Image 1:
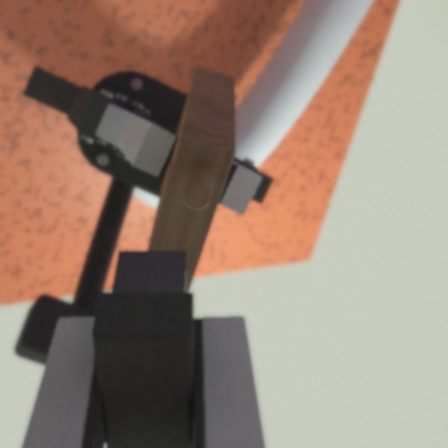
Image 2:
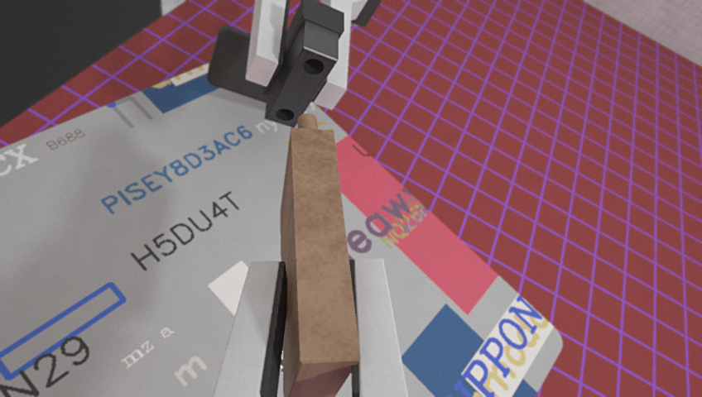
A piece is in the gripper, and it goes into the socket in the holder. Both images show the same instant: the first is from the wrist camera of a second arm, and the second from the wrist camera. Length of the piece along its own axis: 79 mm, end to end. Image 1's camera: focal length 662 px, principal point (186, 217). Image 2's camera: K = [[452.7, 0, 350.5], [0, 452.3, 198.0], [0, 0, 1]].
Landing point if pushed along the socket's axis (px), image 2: (304, 102)

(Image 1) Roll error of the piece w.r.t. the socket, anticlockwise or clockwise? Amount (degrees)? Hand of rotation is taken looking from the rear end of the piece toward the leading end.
Anticlockwise, 16 deg
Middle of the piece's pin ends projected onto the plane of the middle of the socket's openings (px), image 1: (176, 314)

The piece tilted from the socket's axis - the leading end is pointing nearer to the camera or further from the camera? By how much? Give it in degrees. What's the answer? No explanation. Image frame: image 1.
Nearer, 7 deg

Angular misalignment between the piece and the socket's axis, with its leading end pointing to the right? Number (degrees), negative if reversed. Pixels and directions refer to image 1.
-3
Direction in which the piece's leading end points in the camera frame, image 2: [-0.11, -0.80, 0.59]
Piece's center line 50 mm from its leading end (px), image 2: (310, 281)

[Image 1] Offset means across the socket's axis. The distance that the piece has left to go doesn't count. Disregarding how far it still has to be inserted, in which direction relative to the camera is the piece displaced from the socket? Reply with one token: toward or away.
toward

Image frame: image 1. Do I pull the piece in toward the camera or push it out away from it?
Push it out away from the camera, 4.2 mm.
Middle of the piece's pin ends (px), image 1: (179, 250)
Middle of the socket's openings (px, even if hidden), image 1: (156, 328)
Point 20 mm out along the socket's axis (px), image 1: (161, 266)
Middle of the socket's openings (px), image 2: (298, 92)
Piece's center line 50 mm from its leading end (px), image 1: (192, 165)
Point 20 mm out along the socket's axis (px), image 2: (295, 137)
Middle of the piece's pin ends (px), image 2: (302, 147)

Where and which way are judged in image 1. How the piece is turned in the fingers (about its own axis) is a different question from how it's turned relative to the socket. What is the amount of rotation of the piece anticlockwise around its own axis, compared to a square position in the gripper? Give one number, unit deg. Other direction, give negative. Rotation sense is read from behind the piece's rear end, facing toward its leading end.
-11
